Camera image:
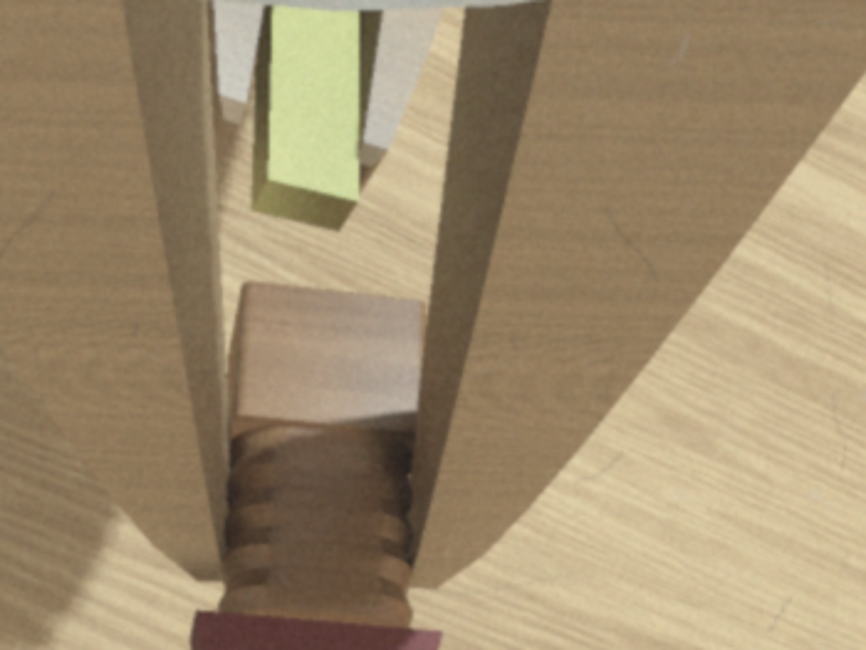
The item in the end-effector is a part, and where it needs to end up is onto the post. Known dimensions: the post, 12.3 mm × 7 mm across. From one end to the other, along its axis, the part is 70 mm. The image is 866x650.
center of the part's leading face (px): (324, 328)
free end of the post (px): (304, 206)
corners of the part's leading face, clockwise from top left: (242, 278), (428, 299), (398, 374), (227, 356)
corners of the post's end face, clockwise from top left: (268, 179), (359, 201), (339, 232), (250, 211)
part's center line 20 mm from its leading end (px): (320, 462)
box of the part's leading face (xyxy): [227, 278, 428, 374]
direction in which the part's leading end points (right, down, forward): [0.03, -0.92, 0.40]
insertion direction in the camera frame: [0.01, -0.92, 0.39]
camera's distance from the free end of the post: 19.9 cm
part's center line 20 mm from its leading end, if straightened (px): (323, 463)
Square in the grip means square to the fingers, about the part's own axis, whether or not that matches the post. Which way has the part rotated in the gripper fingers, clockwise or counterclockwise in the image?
Clockwise
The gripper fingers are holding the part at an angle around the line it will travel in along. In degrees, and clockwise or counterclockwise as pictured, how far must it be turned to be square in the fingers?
8.2 degrees, counterclockwise
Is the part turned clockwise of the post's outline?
No.
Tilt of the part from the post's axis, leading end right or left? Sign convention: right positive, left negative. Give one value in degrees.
1.3
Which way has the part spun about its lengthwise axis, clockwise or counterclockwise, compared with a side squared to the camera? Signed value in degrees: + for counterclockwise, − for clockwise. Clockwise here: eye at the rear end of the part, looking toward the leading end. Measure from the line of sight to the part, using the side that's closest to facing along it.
-8.2
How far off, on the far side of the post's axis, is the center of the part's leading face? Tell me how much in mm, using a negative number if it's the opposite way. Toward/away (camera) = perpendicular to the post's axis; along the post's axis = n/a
9.2
